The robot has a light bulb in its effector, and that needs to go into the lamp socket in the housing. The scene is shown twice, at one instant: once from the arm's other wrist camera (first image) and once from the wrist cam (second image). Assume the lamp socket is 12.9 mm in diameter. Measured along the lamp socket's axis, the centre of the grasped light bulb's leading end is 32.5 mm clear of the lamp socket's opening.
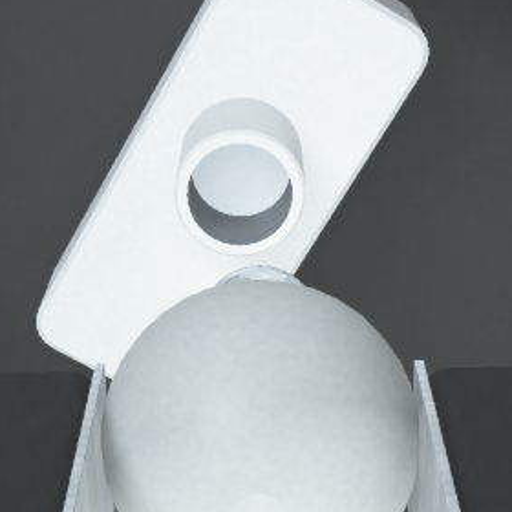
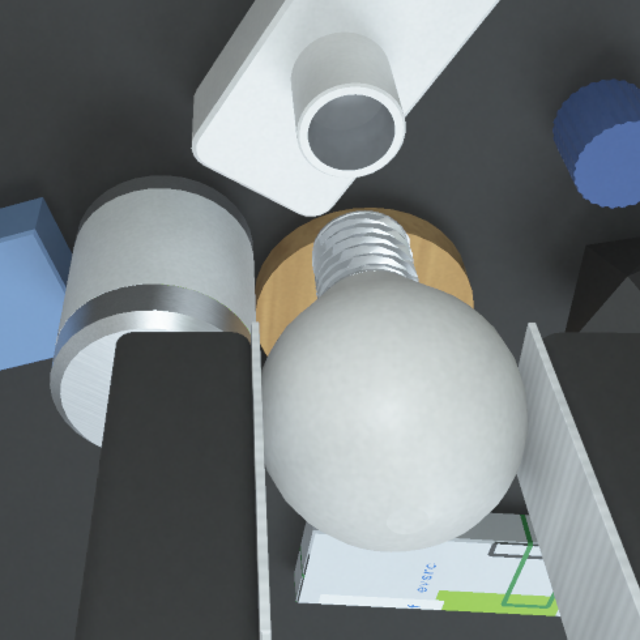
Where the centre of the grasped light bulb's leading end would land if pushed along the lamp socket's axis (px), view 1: (259, 219)
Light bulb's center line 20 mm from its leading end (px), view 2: (379, 362)
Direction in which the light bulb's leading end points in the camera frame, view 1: [0.05, -0.41, 0.91]
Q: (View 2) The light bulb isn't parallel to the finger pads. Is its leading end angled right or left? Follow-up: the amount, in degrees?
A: 0°
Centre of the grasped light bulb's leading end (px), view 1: (259, 317)
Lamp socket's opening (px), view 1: (239, 195)
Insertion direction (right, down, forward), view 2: [-0.01, -0.63, 0.78]
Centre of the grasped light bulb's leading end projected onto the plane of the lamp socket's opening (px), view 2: (336, 114)
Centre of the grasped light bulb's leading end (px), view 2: (360, 248)
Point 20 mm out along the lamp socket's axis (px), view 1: (237, 248)
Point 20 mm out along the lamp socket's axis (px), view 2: (366, 210)
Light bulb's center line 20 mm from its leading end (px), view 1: (259, 401)
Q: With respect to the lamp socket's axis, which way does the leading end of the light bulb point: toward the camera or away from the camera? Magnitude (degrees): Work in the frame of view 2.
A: 0°
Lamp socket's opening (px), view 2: (351, 133)
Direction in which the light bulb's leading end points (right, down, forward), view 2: [-0.01, -0.63, 0.78]
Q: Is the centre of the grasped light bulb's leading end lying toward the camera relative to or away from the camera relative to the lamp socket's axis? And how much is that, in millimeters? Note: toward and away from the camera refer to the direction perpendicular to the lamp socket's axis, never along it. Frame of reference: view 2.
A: Toward, 3.6 mm
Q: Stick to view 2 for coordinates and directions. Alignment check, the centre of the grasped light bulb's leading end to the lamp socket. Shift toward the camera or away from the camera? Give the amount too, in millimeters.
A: Away, 3.6 mm
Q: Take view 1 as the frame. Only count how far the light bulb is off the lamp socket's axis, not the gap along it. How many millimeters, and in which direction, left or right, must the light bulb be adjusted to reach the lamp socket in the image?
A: 2.5 mm, left
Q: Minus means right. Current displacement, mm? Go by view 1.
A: -2.5 mm
